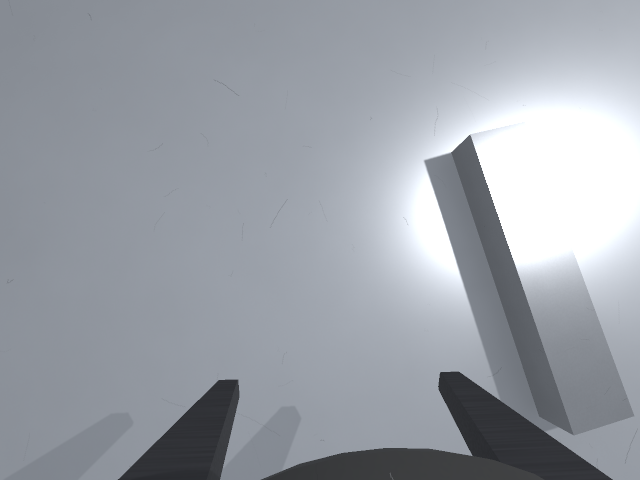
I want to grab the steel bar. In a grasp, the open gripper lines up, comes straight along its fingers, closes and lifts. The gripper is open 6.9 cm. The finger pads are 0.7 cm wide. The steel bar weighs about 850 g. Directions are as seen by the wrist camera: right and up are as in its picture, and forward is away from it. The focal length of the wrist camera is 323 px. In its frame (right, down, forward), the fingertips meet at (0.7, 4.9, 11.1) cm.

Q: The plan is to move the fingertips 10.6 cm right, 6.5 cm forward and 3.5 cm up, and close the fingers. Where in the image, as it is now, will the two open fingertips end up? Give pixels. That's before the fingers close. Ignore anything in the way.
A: (464, 266) and (588, 264)

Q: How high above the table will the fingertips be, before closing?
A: 0.9 cm

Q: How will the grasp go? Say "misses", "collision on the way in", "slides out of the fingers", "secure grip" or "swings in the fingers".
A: secure grip

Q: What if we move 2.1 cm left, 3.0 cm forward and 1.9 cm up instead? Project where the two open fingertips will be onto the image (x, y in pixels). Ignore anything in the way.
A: (207, 311) and (365, 307)

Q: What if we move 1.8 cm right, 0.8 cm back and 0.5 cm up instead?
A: (291, 382) and (504, 375)

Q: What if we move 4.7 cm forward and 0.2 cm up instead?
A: (263, 339) and (404, 335)
